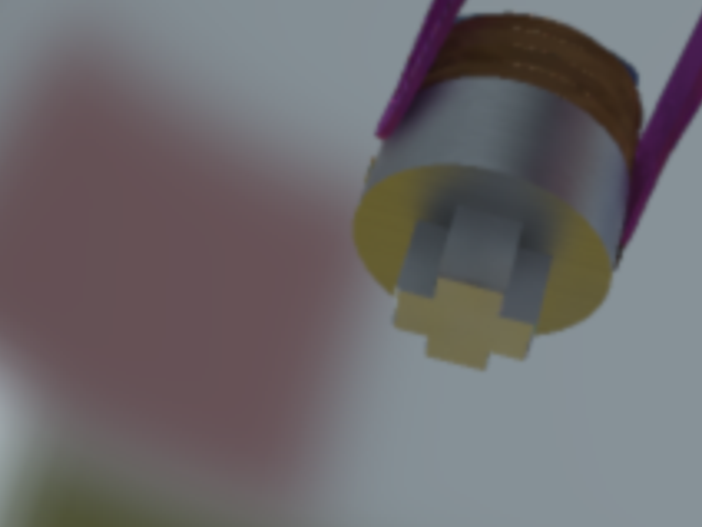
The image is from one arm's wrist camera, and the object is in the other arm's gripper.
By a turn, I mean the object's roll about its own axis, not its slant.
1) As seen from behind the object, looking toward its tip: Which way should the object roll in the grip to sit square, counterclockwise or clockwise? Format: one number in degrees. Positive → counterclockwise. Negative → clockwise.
20.2
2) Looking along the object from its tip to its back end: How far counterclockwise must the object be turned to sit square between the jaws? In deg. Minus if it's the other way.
-20.2
